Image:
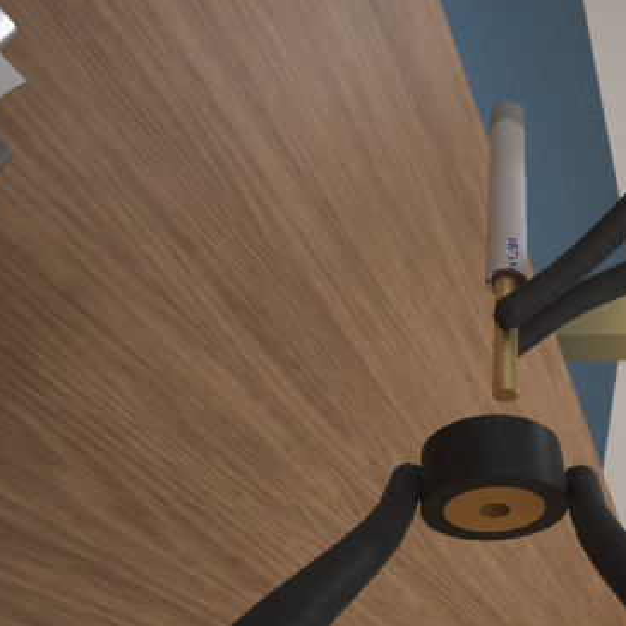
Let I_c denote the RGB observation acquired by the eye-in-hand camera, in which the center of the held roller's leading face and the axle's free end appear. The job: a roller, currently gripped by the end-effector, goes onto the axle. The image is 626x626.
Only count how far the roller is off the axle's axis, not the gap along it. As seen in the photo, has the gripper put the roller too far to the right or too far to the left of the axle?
It has put it too far to the left.
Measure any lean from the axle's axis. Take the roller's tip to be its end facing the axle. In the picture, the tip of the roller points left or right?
left
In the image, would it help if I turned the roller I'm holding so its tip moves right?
Yes
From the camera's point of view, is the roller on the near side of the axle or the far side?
The far side.
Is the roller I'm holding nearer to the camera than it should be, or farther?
It's farther than it should be.
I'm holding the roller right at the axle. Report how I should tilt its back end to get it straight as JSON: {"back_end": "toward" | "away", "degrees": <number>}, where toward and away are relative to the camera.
{"back_end": "away", "degrees": 2}
